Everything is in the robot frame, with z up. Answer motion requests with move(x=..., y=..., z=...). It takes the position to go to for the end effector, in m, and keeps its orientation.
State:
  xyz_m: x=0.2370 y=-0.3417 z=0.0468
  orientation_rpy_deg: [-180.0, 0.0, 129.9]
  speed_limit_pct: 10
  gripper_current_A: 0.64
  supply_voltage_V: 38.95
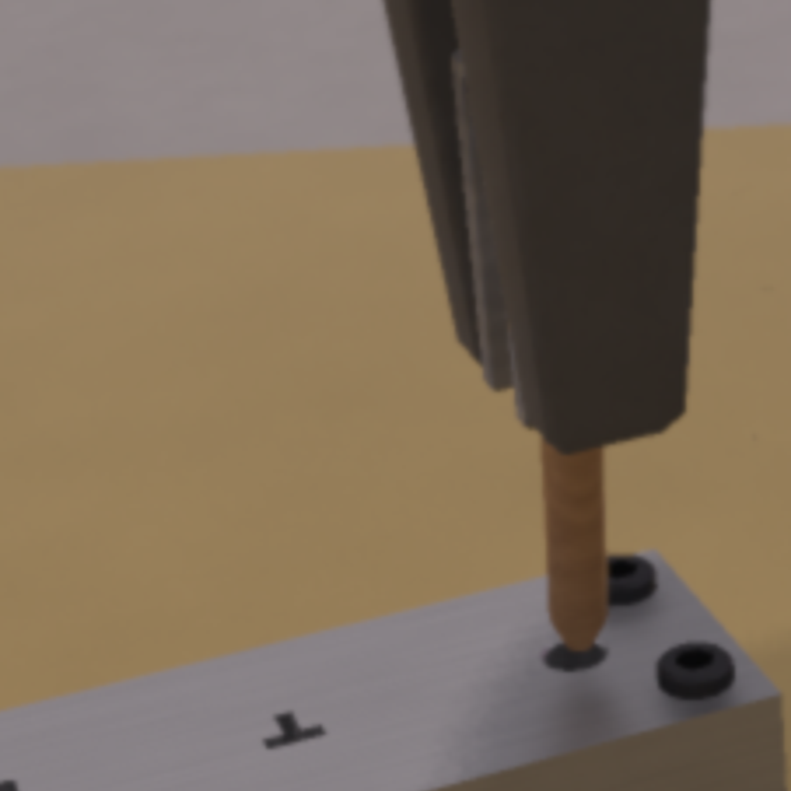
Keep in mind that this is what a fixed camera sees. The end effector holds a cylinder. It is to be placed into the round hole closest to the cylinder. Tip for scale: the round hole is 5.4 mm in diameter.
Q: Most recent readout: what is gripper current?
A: 0.64 A

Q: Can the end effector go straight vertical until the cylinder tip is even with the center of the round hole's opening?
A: move(x=0.2370, y=-0.3417, z=0.0446)
